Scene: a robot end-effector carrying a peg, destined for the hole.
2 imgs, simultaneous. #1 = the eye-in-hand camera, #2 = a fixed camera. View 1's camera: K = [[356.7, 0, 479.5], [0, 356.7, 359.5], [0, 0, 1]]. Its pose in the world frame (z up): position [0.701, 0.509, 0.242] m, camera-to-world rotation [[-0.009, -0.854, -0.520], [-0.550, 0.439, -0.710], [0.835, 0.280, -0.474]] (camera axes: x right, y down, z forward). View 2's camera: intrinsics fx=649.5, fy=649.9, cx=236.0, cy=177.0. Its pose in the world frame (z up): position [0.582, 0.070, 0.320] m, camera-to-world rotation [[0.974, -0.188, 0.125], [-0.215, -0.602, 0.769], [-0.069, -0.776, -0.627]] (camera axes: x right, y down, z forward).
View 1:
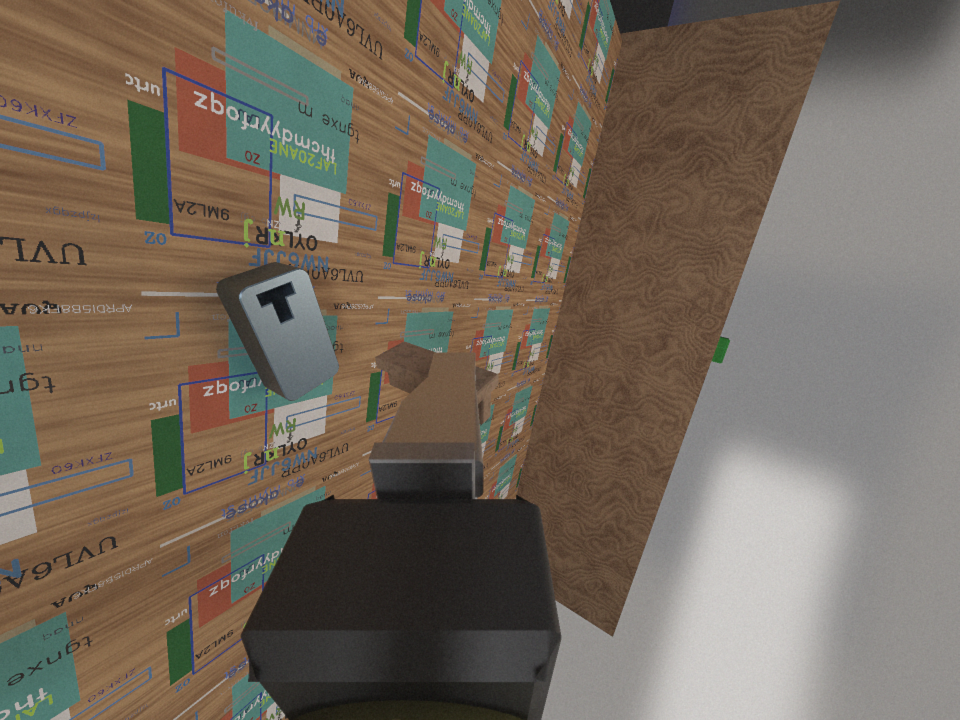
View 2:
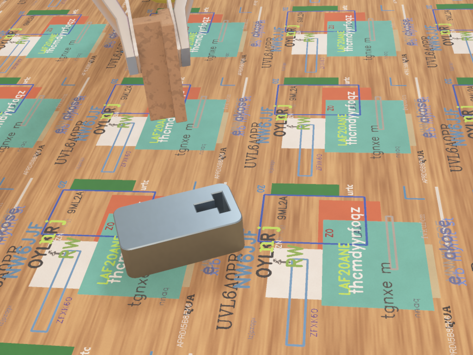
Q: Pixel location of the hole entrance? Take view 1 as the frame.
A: (281, 305)

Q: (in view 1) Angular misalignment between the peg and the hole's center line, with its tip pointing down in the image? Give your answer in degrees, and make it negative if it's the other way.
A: 0

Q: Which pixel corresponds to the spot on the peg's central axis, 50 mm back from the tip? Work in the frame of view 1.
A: (466, 395)

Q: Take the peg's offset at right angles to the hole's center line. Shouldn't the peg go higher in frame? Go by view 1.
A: Yes

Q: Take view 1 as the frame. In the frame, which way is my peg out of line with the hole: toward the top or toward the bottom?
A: bottom

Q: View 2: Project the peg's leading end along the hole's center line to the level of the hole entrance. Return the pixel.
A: (184, 217)

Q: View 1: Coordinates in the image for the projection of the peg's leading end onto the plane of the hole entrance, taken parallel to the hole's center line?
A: (301, 329)

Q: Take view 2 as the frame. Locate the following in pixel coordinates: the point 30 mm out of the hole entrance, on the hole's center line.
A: (206, 170)

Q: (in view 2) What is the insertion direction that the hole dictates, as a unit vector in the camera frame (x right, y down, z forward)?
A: [0.07, 0.78, 0.63]

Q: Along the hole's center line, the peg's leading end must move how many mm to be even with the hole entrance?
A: 82 mm

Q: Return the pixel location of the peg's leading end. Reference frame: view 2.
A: (167, 115)

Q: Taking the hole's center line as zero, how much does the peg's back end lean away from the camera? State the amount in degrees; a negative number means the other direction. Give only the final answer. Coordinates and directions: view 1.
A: 0

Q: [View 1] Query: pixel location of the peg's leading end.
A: (391, 365)

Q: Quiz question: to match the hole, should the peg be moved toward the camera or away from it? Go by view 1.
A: Toward it

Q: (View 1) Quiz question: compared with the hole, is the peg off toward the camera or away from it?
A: Away from it

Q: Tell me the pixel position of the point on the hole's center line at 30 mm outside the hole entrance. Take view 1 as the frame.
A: (311, 315)

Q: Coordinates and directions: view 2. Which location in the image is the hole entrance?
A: (210, 204)

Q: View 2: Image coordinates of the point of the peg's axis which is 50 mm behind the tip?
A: (155, 38)

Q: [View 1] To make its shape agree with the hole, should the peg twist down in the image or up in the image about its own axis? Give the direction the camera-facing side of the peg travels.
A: Down

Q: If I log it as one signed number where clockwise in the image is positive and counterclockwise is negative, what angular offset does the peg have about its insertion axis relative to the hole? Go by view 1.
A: 5°
